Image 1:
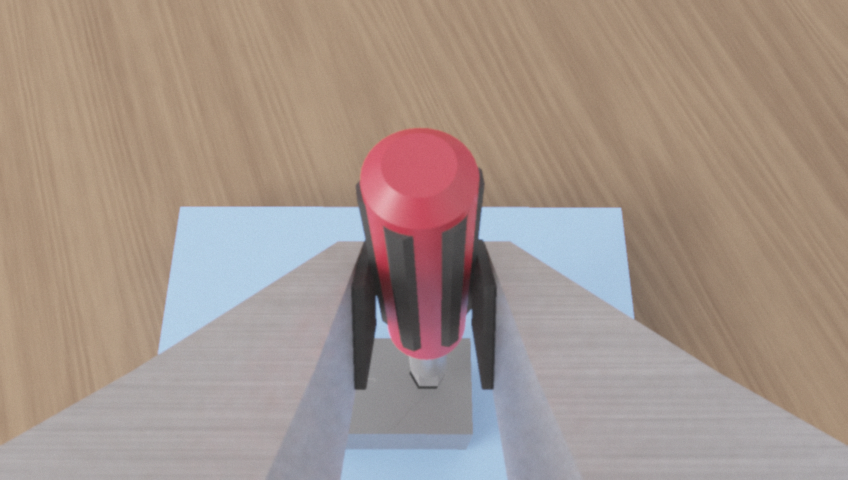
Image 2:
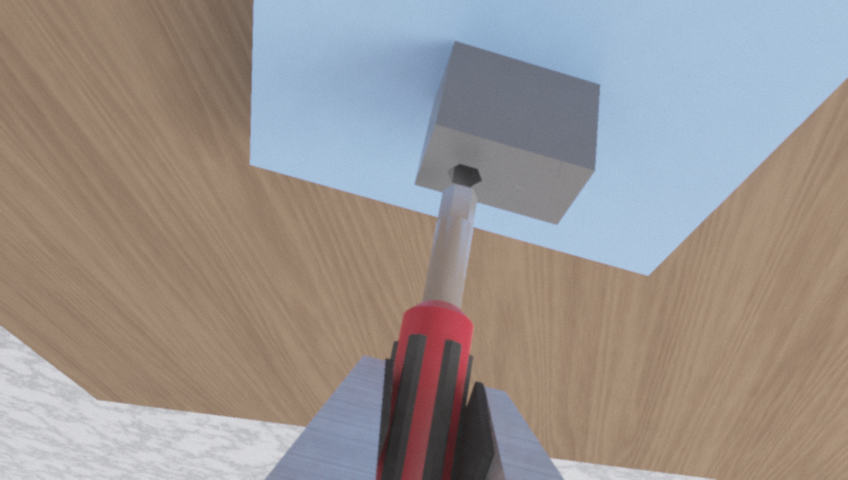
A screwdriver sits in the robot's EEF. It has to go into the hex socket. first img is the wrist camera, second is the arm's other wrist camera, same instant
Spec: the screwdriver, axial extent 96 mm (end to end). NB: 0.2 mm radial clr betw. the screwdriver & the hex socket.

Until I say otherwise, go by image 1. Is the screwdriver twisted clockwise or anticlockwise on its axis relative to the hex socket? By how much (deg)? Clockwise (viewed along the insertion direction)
0°

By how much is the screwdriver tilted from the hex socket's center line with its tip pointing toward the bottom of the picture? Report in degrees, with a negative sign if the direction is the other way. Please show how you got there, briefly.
Tip at (428, 371)
50 mm back along its center line: (425, 295)
If it were straight, that would be at (430, 310)
The difference has a component of 14.3 px toward the top of the picture
At about 5.05 px/mm, that's 14.3 / 5.05 = 2.8 mm
Its tail end leans asin(2.8 / 50) = 3° that way, so its tip points toward the bottom of the picture
=> 3

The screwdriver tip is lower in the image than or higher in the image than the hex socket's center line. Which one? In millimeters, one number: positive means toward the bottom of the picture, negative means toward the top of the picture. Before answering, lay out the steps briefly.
Tip at (428, 371), hex socket at (427, 373)
Gap along the axis ≈ 6.4 mm
Pushed straight in, it lands at (428, 376)
Its miss has a component of 3.7 px toward the bottom of the picture
Scale that way ≈ 3.82 px/mm
Offset = 3.7 / 3.82 = 1.0 mm
=> 1.0

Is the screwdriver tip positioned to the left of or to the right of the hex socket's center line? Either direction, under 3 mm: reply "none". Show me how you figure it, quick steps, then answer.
Tip at (428, 371), hex socket at (427, 373)
Gap along the axis ≈ 6.4 mm
Pushed straight in, it lands at (428, 376)
Its miss has a component of 1.3 px to the right
Scale that way ≈ 3.85 px/mm
Offset = 1.3 / 3.85 = 0.3 mm
=> none

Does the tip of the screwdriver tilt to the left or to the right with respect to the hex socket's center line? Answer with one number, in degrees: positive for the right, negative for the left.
1

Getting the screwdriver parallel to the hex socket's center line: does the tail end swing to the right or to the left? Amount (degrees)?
1° right
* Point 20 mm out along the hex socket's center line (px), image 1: (427, 353)
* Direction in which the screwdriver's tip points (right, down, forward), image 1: [0.02, 0.45, 0.89]
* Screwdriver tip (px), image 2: (460, 192)
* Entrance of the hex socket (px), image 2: (464, 175)
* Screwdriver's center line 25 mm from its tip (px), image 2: (445, 280)
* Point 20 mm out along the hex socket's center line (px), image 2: (452, 239)
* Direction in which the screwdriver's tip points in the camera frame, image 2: [0.17, -0.85, 0.50]
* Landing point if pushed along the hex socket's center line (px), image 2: (464, 173)

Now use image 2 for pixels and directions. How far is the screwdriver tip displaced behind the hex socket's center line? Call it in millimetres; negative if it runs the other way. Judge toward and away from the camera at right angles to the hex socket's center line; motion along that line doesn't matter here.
-1.0

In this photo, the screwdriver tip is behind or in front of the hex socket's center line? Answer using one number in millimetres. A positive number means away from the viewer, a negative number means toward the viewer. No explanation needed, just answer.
-1.0
